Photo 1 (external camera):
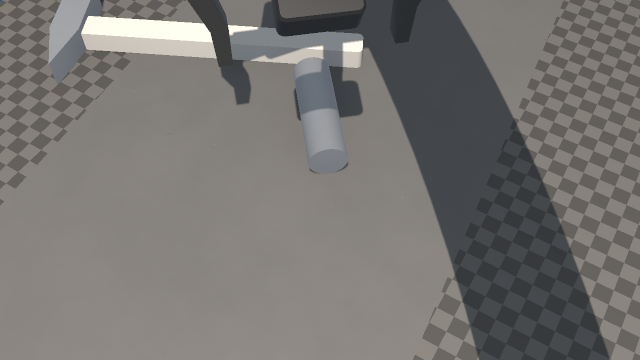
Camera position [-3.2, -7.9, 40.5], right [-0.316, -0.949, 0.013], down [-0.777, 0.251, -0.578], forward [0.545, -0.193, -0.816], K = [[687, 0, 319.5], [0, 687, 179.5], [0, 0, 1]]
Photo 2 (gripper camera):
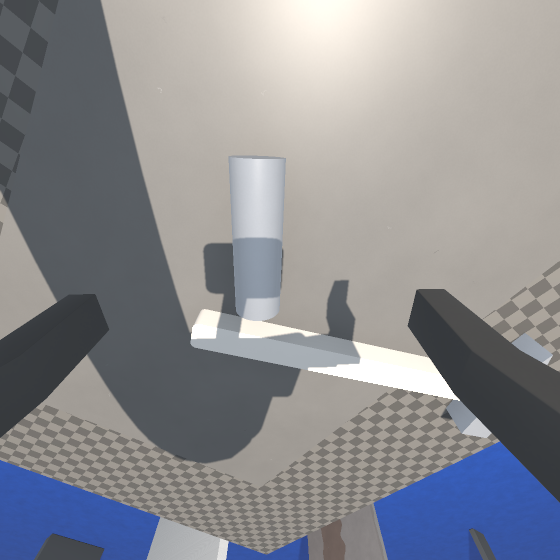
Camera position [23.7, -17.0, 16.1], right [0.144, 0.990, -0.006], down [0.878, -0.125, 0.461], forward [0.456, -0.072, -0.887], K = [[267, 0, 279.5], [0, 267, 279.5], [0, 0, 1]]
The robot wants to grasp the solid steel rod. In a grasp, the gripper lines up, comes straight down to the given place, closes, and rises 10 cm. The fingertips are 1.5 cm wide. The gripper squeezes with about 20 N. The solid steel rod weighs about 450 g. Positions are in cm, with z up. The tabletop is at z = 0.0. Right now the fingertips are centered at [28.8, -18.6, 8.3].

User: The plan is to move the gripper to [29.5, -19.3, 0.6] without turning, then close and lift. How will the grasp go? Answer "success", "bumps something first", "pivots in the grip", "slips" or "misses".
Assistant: success

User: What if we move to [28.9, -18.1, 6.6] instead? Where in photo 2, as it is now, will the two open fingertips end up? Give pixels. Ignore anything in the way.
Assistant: [140, 291] and [406, 287]
